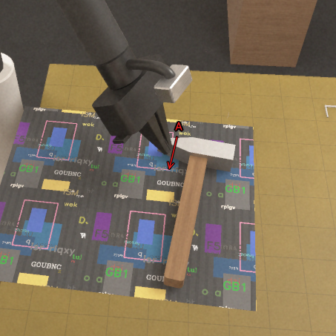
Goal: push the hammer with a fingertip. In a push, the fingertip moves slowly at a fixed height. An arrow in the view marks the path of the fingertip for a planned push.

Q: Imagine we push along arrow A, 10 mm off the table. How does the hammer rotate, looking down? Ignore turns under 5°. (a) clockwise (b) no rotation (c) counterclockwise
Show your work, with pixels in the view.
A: The push goes from (176, 136) to (169, 168).
In the view, it goes mostly down.
The center of mass is at (200, 159).
The push's line passes left of the center of mass.
Pushing down, left of the center of mass, turns it counterclockwise.
Answer: c
